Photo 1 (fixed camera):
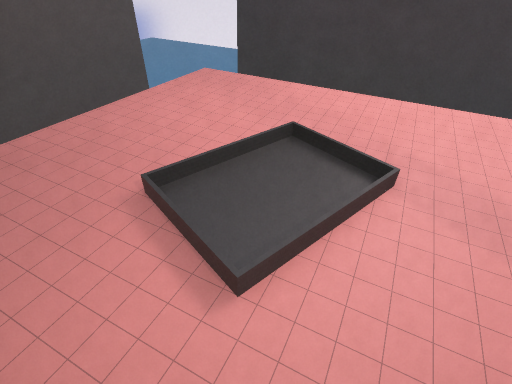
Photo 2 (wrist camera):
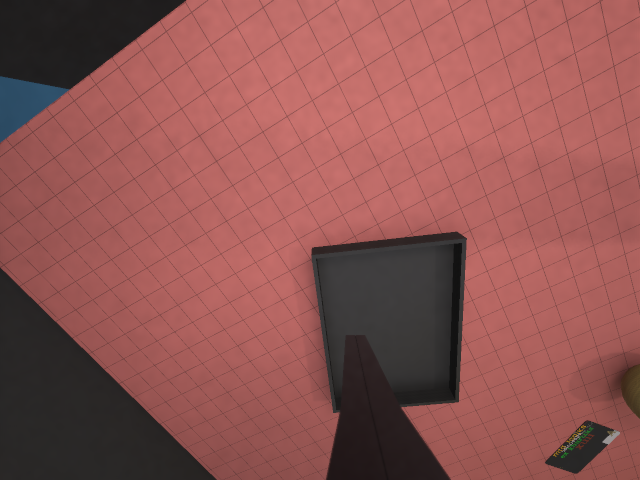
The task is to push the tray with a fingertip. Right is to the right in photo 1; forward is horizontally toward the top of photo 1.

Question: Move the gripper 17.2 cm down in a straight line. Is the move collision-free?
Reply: Yes
